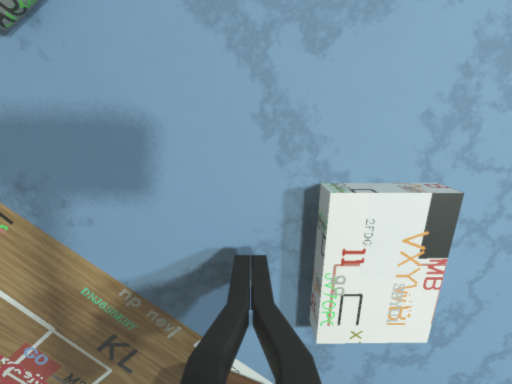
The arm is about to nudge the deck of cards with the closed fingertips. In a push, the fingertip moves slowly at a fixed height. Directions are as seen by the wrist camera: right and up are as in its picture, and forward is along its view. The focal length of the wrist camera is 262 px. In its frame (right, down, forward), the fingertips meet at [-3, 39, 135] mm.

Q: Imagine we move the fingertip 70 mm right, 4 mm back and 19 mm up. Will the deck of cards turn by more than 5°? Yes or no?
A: Yes

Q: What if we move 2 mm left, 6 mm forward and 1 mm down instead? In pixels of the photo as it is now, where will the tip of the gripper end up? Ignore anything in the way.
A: [247, 265]
